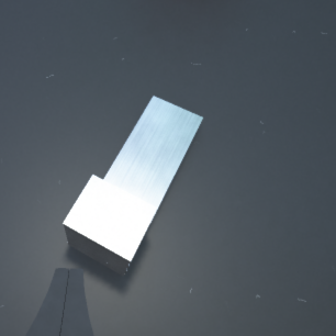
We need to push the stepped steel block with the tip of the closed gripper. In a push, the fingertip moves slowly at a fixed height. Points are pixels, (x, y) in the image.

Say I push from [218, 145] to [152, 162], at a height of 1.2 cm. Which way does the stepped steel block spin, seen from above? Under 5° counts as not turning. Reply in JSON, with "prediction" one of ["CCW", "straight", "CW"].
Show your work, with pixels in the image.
In the image, it goes mostly left.
The center of mass is at [127, 197]. Projected to the push's height, it's at [126, 201].
The push's line passes above the center of mass.
Pushing left, above the center of mass, turns it counterclockwise.
Answer: {"prediction": "CCW"}
